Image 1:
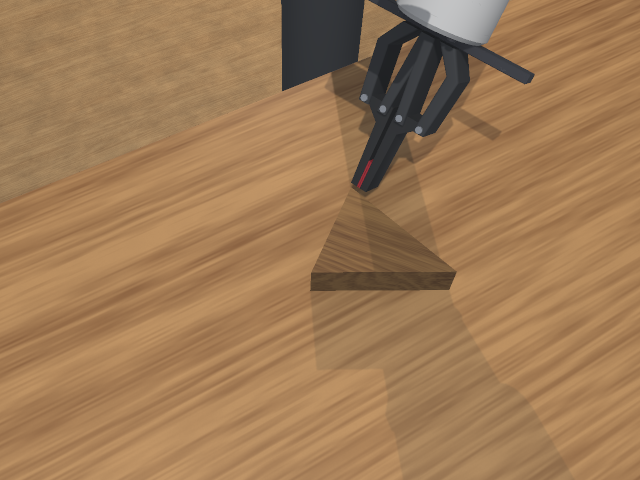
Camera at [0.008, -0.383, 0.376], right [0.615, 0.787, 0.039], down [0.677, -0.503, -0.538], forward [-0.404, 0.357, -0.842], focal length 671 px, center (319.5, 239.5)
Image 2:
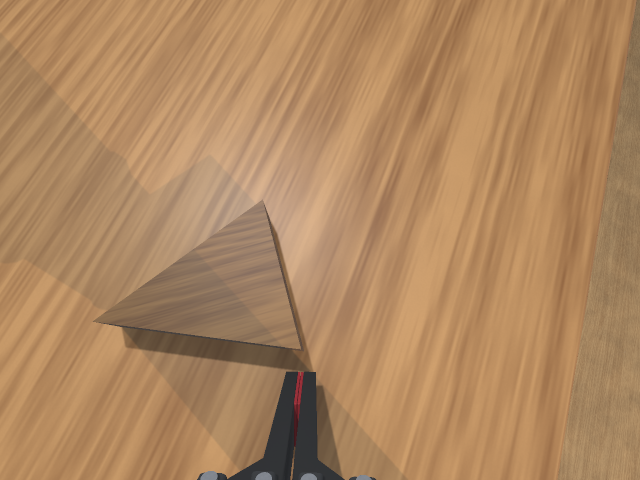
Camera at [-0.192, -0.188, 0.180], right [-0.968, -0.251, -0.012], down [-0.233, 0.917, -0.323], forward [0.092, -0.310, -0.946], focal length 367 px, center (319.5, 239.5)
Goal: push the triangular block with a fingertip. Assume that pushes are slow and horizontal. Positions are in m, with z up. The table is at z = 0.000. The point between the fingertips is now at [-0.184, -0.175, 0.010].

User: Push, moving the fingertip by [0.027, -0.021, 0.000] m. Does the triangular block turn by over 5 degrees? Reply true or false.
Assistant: true

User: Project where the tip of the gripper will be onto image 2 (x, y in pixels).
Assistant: [255, 327]

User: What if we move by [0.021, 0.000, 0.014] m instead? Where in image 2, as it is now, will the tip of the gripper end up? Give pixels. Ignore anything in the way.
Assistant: [248, 379]

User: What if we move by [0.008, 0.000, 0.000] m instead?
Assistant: [283, 386]
